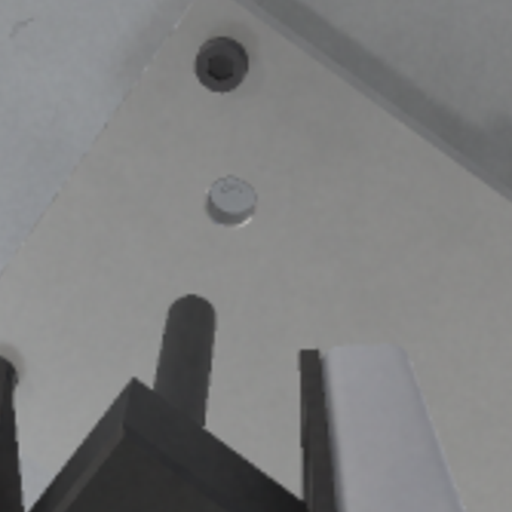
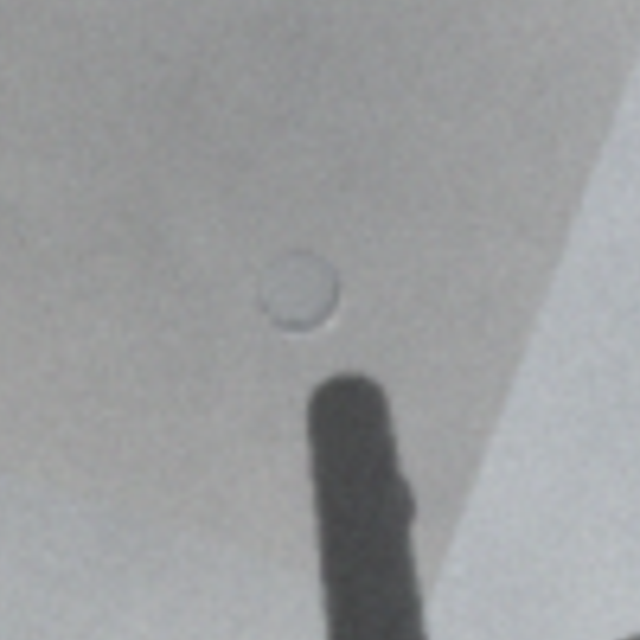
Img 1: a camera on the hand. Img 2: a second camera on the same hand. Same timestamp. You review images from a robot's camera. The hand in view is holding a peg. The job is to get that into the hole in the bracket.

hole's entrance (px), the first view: (230, 202)
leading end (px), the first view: (191, 319)
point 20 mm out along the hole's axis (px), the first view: (212, 276)
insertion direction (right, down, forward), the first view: [0.14, -0.49, 0.86]
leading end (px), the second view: (348, 412)
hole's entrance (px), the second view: (299, 295)
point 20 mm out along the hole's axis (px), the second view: (318, 371)
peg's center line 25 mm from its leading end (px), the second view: (376, 634)
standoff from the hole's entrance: 30.4 mm
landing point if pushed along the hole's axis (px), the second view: (314, 291)
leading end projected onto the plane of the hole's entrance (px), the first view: (221, 202)

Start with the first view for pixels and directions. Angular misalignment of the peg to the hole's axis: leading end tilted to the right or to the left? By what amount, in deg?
left, 1.4°

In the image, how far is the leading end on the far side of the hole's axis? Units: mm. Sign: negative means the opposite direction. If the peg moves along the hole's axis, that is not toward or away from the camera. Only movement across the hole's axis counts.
0.2

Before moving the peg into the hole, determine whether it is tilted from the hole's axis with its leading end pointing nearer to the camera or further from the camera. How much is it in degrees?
further, 8.6°

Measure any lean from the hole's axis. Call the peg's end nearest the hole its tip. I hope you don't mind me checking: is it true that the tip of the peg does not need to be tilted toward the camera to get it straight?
No
